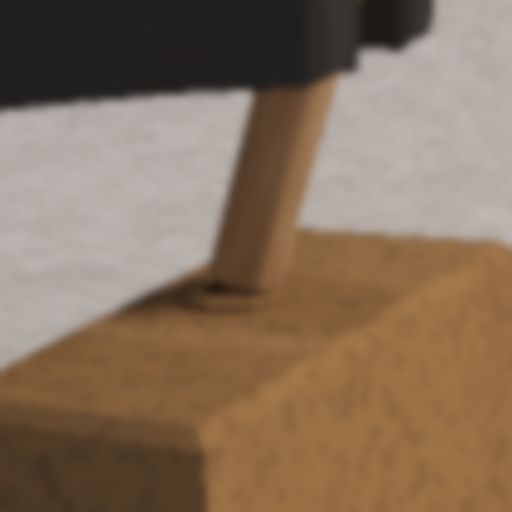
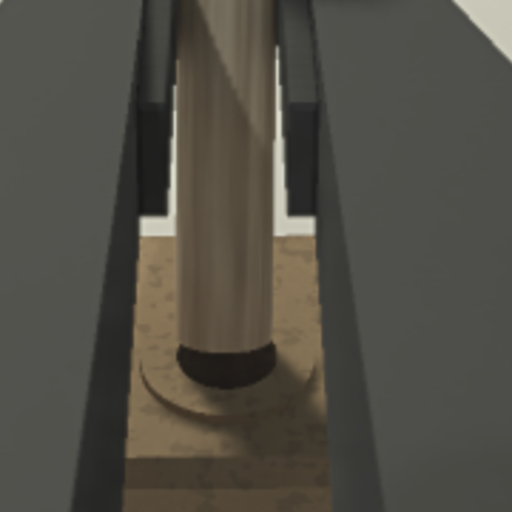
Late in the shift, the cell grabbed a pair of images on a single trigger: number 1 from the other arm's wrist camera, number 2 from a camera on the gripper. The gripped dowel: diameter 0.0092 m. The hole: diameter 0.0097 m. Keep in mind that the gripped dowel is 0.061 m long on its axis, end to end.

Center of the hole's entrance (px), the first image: (240,286)
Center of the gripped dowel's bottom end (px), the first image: (245,271)
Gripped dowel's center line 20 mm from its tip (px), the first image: (285,121)
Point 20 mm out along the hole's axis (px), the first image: (229,123)
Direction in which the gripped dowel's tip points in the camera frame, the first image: [-0.15, 0.78, 0.61]
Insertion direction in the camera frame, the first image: [0.12, 0.91, 0.41]
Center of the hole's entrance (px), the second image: (227,354)
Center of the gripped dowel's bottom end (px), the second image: (223,336)
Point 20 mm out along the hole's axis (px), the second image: (226,180)
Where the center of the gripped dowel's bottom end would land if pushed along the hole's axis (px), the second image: (223,350)
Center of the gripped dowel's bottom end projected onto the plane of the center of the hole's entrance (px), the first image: (246,285)
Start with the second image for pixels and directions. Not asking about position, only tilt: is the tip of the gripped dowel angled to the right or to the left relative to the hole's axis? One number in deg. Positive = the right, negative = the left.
-1
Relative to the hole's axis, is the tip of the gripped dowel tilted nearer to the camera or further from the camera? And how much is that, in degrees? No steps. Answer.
Nearer, 21°
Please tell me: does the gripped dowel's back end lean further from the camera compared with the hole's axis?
Yes
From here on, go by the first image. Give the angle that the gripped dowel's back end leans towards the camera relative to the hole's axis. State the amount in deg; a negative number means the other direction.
12
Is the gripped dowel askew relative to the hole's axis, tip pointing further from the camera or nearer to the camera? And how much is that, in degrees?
Further, 12°
